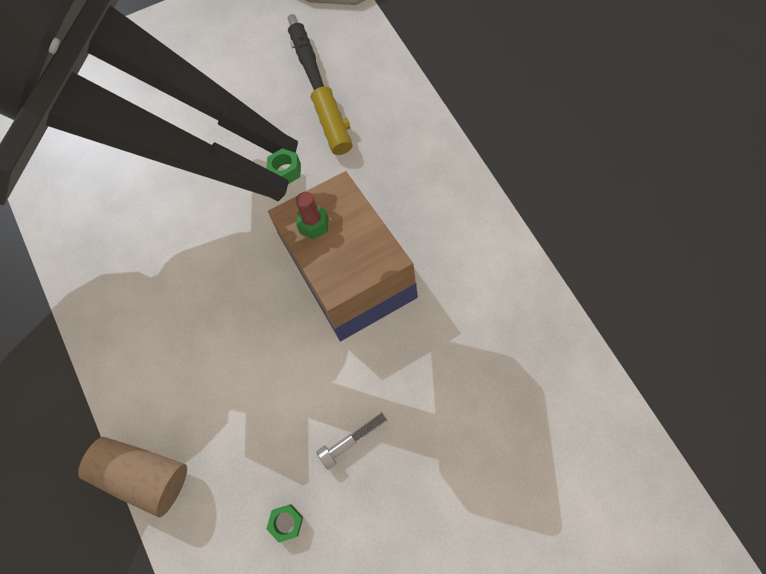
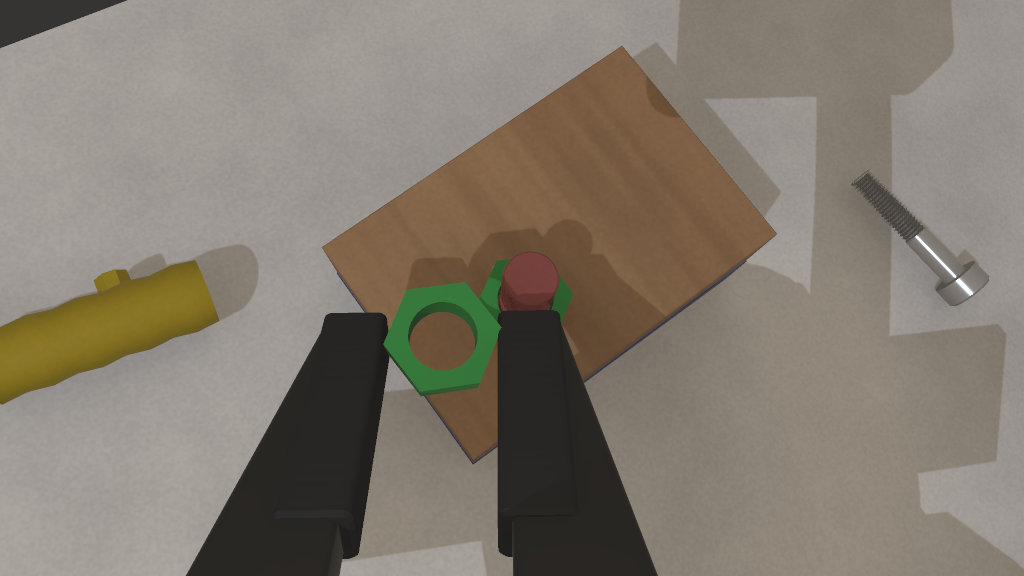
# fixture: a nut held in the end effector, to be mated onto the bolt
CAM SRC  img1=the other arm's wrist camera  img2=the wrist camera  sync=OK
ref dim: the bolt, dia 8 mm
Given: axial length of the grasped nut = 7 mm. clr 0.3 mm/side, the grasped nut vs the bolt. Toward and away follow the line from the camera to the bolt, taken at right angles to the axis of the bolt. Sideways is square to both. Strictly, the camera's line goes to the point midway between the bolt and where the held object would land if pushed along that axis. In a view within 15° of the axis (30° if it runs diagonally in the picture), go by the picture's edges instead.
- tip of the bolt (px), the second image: [531, 278]
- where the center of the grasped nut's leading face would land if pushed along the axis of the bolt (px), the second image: [442, 347]
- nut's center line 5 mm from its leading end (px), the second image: [442, 338]
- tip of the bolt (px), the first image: [304, 198]
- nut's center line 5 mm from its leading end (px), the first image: [282, 164]
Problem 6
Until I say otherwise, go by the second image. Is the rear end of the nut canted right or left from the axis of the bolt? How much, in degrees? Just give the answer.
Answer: 3° right
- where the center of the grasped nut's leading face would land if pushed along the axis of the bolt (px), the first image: [287, 176]
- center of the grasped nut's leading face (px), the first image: [286, 172]
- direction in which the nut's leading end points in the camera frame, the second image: [-0.08, 0.21, 0.97]
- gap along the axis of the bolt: 2.5 mm
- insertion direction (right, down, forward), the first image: [0.10, 0.48, 0.87]
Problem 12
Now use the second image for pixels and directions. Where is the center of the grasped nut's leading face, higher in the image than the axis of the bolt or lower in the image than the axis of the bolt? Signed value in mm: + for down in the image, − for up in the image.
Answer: 9.6
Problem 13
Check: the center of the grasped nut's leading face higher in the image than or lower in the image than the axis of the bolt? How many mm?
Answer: 9.6 mm lower
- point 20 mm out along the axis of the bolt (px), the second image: [542, 237]
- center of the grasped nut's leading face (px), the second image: [442, 344]
